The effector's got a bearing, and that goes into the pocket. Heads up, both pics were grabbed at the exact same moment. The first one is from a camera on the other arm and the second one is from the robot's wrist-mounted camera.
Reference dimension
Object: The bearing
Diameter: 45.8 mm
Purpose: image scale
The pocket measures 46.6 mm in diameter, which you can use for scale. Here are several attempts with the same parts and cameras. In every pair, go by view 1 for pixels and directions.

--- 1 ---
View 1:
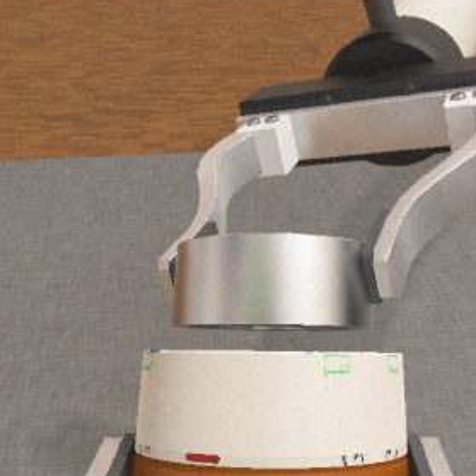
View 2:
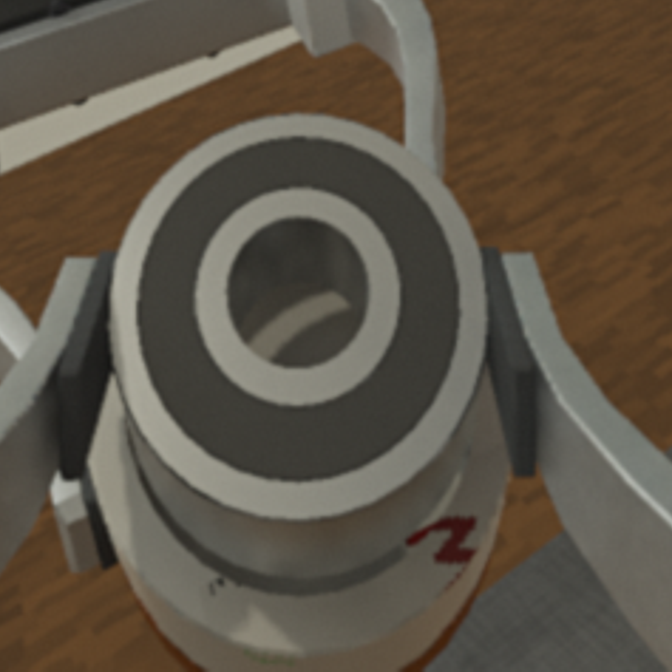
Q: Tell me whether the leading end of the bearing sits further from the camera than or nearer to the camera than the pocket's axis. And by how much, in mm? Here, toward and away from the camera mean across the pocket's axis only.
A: 0.2 mm further
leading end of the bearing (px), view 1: (272, 328)
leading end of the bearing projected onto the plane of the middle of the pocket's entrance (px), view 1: (272, 351)

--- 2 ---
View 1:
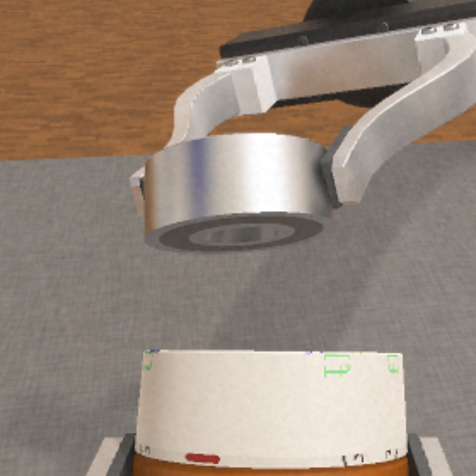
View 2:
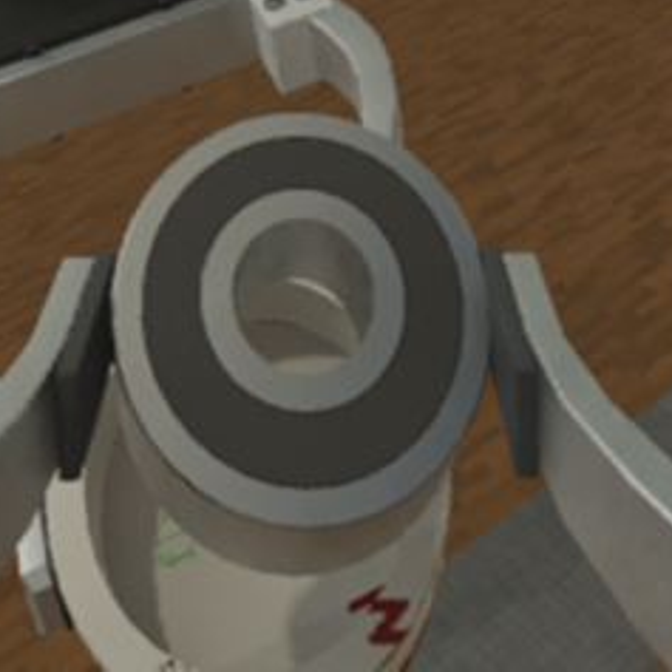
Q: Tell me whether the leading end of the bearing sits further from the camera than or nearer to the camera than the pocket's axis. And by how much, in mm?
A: 0.7 mm nearer
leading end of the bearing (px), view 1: (242, 235)
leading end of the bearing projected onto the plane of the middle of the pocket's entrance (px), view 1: (237, 351)

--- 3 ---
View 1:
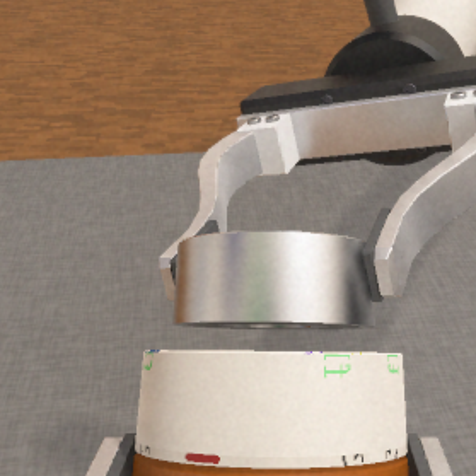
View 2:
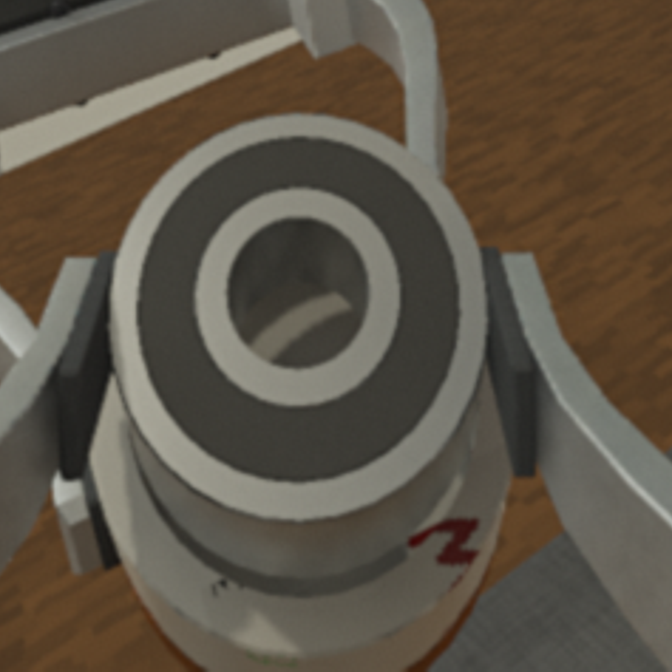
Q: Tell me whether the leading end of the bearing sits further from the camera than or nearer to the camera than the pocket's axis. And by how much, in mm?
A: 0.0 mm
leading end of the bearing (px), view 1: (273, 326)
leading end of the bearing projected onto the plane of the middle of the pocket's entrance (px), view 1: (273, 351)

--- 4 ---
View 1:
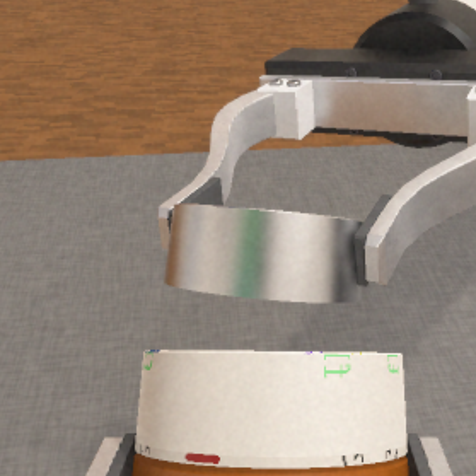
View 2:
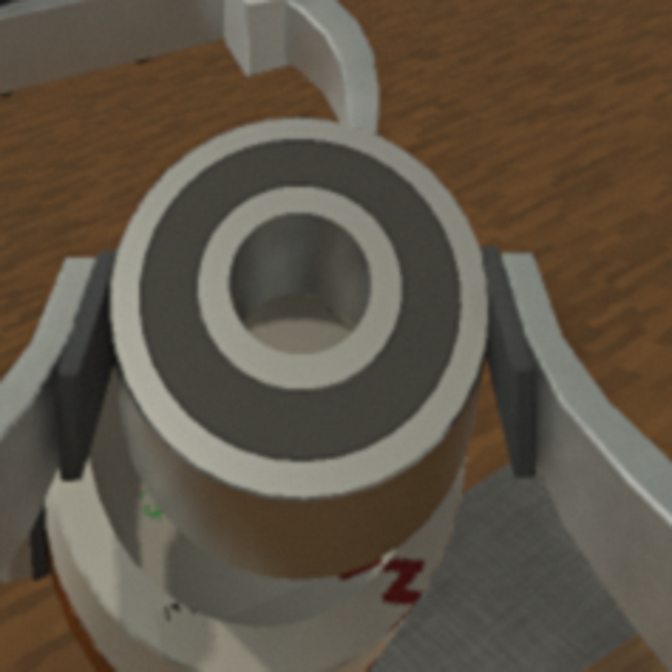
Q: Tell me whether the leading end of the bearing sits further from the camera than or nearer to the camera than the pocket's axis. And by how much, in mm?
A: 1.3 mm further
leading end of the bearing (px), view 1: (262, 289)
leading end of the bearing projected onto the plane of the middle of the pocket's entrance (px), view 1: (260, 351)
